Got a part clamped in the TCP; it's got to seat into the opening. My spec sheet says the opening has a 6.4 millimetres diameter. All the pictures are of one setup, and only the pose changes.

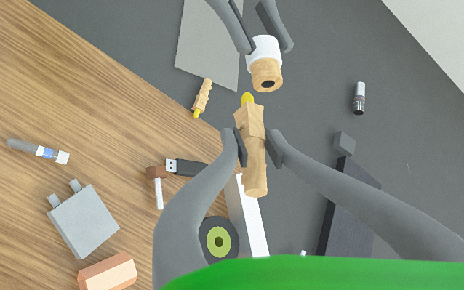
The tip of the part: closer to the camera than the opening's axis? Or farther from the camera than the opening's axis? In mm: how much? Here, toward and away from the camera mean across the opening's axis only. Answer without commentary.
3 mm farther

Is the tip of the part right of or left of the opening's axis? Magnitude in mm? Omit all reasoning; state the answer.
10 mm left
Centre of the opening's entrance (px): (267, 84)
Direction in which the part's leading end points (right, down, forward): [0.05, -0.82, 0.58]

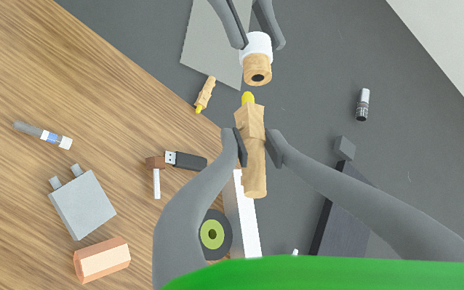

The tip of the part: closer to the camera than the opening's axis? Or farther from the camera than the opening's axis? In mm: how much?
4 mm closer

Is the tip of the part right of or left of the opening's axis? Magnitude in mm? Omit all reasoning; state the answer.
6 mm left
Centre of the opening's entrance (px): (257, 78)
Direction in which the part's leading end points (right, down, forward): [0.06, -0.84, 0.54]

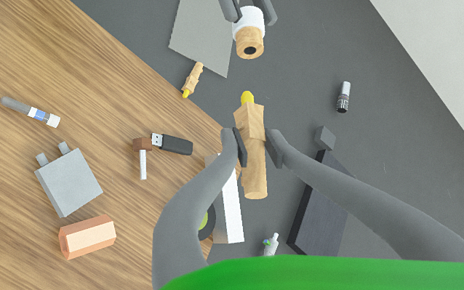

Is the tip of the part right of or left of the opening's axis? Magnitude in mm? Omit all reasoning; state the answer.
3 mm left
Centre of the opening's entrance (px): (250, 50)
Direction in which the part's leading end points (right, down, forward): [0.04, -0.86, 0.52]

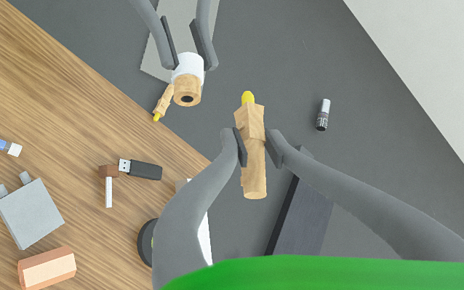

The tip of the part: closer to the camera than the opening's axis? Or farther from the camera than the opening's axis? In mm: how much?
5 mm closer

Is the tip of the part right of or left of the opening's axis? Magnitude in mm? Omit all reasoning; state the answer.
29 mm right
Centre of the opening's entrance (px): (187, 99)
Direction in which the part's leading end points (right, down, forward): [0.05, -0.85, 0.52]

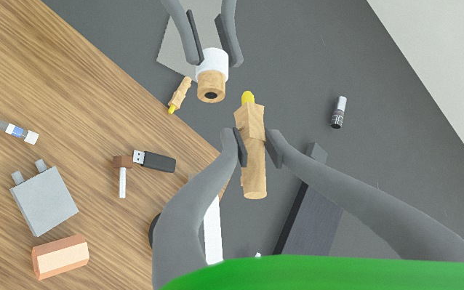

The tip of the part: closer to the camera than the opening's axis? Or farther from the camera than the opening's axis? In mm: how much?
4 mm closer

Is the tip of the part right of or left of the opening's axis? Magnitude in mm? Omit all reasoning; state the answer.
17 mm right
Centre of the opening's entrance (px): (210, 95)
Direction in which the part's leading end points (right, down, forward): [0.05, -0.85, 0.52]

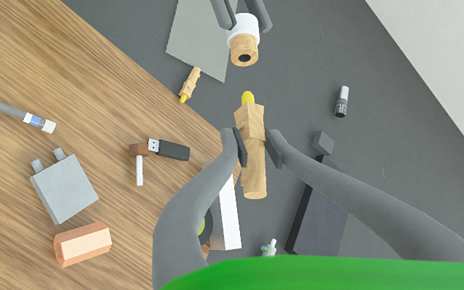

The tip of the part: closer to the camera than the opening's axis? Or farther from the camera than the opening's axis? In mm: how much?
0 mm

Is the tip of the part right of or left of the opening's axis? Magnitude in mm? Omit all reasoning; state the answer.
0 mm
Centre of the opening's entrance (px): (244, 58)
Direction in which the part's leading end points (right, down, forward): [0.05, -0.85, 0.52]

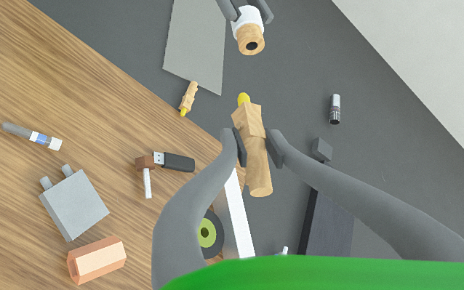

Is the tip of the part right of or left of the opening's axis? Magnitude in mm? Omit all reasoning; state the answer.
9 mm left
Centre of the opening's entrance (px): (251, 46)
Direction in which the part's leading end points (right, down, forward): [-0.03, -0.80, 0.60]
